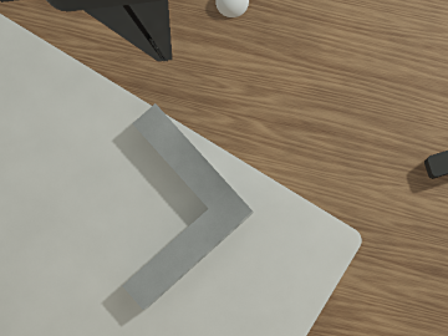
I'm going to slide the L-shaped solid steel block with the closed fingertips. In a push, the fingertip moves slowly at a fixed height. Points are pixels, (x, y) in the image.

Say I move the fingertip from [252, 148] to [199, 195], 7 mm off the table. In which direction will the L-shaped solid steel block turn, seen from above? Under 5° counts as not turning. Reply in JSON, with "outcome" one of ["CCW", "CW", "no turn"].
{"outcome": "no turn"}
